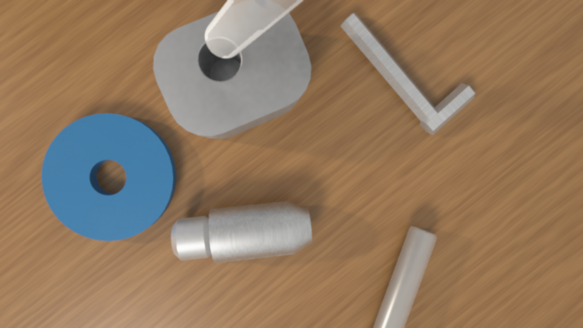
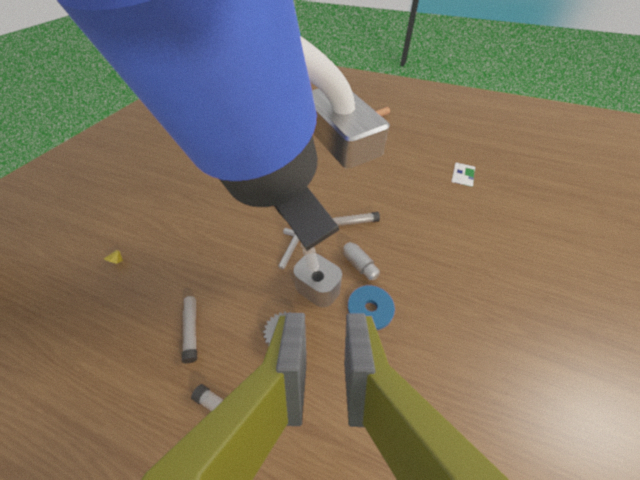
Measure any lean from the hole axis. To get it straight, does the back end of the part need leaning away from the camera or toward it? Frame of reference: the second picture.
Toward the camera
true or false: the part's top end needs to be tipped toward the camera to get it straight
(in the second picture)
true
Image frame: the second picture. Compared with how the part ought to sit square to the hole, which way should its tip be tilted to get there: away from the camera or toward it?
Away from the camera
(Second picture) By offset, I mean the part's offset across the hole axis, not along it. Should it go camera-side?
Yes.
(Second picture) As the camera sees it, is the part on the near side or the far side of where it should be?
the far side
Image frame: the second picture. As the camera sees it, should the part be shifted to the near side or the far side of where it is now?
the near side
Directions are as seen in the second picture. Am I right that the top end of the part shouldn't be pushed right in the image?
No
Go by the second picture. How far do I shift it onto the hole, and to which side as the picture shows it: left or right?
3.6 mm to the right
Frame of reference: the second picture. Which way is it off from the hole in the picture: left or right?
Left
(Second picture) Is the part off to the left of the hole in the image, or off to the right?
It's off to the left.
